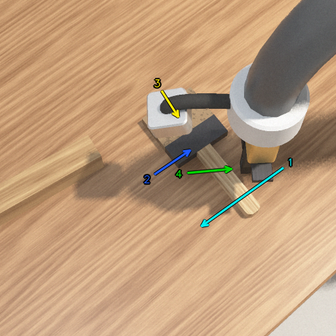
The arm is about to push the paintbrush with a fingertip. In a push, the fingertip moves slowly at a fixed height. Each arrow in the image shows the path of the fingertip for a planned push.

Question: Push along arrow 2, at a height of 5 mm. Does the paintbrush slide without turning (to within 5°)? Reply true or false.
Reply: true
